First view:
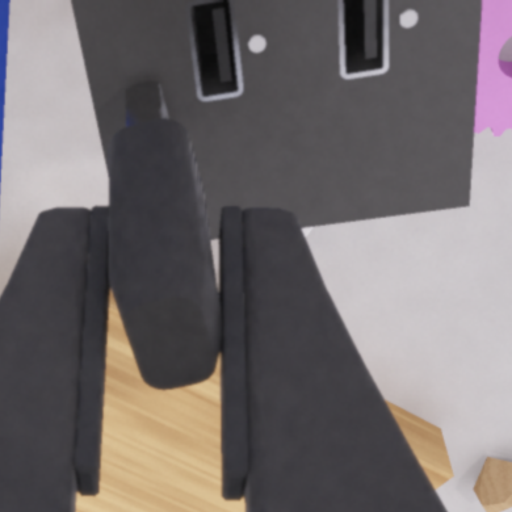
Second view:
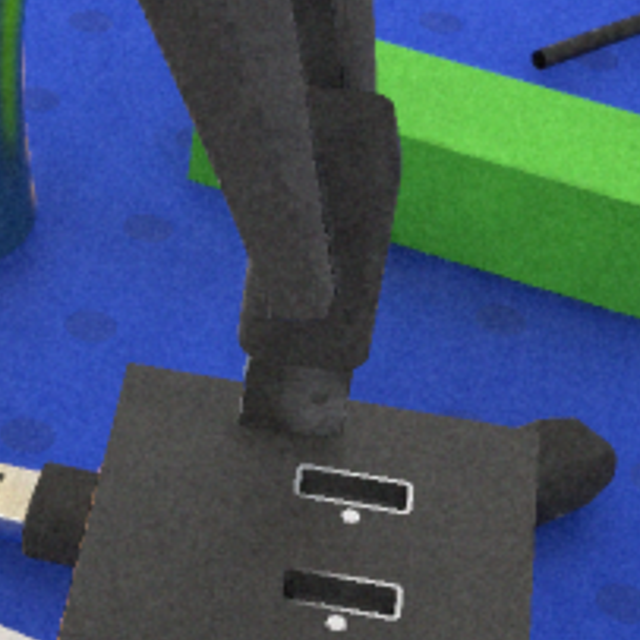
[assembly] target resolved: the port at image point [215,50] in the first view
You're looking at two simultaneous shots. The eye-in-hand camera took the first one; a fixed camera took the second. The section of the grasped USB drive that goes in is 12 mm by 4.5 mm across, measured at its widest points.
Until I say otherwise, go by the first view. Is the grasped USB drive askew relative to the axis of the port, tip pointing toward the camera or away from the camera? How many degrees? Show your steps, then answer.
If it were straight, the grasped USB drive would be seen about 29° from end-on
It's seen about 28° from end-on
Its back end leans 29 - 28 = 1° toward the camera, so its tip points away from the camera
=> Away, 1 degree
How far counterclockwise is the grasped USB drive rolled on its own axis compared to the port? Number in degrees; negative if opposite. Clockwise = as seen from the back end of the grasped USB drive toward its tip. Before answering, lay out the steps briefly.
Across its tip, its midline runs from [136, 129] to [169, 120]
Matched to the port, that would run from [136, 128] to [170, 122]
So it's rolled about 5° counterclockwise
=> 5
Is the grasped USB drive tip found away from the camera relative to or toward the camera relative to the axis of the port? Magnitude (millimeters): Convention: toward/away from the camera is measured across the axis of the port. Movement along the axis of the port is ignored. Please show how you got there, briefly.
The first view: tip at [153, 125], port at [215, 50]
The second view: tip at [290, 420], port at [353, 489]
Let g be the gap along the axis, d the offset away from the first view's camera, and s the offset to the right in the first view
s ≈ -8.1 mm
In the first view it looks 8.4 mm out along the axis: 0.43 g + 0.9 d + 0.06 s = 8.4
In the second view it looks 6.4 mm out along the axis: 0.78 g + 0.05 d - 0.63 s = 6.4
Solving: g = 1.1 mm, d = 9.4 mm
=> Away, 9.4 mm
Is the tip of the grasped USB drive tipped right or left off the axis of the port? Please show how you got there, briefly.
Tip at [153, 125]
30 mm back along its center line: [163, 260]
If it were straight, that would be at [150, 262]
The difference has a component of 13.8 px right
At about 9.2 px/mm, that's 13.8 / 9.2 = 1.5 mm
Its back end leans asin(1.5 / 30) = 3° that way, so its tip points left
=> Left
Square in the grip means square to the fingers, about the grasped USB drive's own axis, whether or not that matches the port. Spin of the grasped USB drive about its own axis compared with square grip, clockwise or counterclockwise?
Counterclockwise
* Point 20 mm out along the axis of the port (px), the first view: [221, 130]
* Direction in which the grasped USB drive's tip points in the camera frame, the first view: [0.02, -0.67, 0.74]
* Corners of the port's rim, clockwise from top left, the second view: [302, 467], [408, 485], [406, 511], [298, 493]
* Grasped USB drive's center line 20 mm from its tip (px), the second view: [312, 286]
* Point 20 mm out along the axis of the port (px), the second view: [379, 348]
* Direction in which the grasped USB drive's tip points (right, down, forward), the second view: [-0.07, 0.80, 0.59]
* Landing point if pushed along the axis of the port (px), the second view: [289, 428]
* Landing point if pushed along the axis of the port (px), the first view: [153, 121]
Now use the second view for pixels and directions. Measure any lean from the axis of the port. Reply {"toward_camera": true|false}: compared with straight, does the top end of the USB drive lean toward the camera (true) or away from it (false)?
{"toward_camera": true}
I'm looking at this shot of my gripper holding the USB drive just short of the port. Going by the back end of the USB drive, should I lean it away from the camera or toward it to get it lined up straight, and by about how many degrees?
Away from the camera, 3°
